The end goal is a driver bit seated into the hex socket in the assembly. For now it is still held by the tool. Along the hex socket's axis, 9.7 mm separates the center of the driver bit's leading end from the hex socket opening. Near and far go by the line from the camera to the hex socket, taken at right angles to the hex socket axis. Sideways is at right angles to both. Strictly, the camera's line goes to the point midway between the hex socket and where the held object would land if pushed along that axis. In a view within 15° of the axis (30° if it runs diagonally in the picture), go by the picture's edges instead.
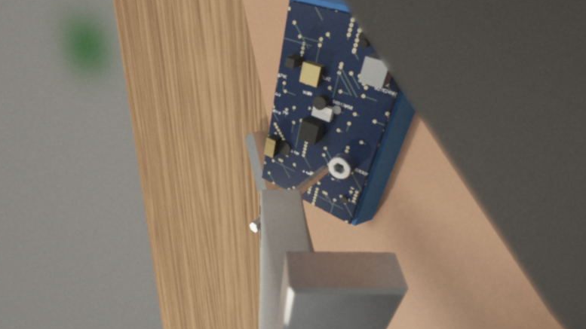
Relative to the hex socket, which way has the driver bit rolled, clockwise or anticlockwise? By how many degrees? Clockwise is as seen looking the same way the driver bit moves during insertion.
Can't tell exactly from this view: somewhere between 9 deg clockwise and 21 deg anticlockwise. I'd look again from closer, or from another side.

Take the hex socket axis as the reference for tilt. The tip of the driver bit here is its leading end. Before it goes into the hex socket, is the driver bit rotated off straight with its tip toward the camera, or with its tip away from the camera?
It's rotated with its tip toward the camera.

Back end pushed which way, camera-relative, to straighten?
Toward the camera.

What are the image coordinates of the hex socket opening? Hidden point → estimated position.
[338, 168]

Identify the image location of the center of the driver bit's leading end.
[325, 169]

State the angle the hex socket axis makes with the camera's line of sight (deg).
35 deg

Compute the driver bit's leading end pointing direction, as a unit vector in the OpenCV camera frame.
[0.70, -0.45, 0.55]

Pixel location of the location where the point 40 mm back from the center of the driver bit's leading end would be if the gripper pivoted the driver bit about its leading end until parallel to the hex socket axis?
[272, 216]

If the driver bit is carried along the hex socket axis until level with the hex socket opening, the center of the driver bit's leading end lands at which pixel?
[335, 160]
